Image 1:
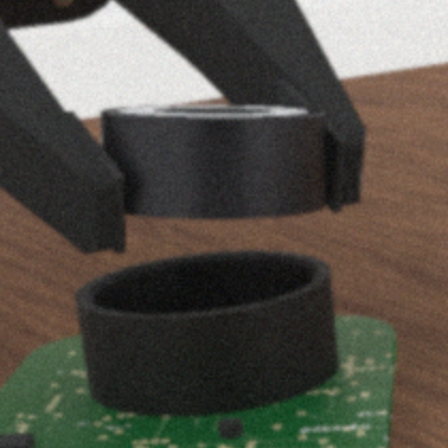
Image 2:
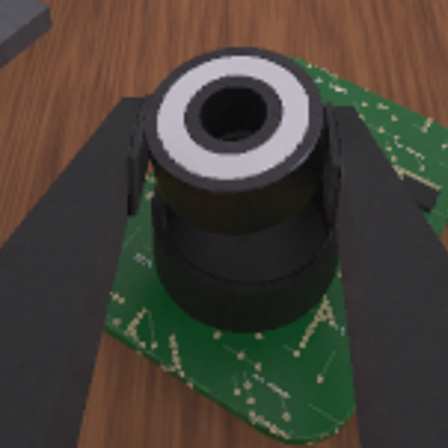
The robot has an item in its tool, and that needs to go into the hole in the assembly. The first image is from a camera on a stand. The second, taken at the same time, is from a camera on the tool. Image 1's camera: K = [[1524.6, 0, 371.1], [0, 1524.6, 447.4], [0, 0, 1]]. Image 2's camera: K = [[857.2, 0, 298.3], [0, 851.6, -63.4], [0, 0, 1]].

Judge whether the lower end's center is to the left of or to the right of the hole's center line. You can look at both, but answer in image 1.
right
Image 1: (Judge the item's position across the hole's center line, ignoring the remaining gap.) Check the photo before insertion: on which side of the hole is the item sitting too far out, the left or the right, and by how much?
The right, 3.1 mm
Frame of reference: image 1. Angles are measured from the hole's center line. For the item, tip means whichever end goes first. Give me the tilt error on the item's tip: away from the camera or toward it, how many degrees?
Toward the camera, 4.7°
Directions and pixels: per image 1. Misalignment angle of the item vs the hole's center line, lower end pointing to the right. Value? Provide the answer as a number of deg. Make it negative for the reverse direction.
-5.9
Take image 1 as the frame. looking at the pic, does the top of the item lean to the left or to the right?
right
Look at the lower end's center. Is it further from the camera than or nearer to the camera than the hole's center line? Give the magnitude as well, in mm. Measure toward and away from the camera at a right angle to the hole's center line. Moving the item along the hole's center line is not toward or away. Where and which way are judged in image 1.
nearer, 1.1 mm
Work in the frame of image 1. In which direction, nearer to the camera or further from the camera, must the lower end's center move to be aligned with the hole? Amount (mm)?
further, 1.1 mm
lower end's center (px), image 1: [214, 206]
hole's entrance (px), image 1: [203, 281]
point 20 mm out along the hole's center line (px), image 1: [187, 153]
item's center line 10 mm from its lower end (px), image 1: [213, 139]
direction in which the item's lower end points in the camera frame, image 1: [-0.01, 0.96, 0.27]
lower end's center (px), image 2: [240, 157]
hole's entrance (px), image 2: [250, 201]
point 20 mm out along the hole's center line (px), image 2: [254, 140]
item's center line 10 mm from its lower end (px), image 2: [235, 126]
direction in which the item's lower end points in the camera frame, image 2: [0.05, 0.75, 0.66]
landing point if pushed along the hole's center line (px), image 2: [238, 192]
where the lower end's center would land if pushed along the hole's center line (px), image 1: [223, 281]
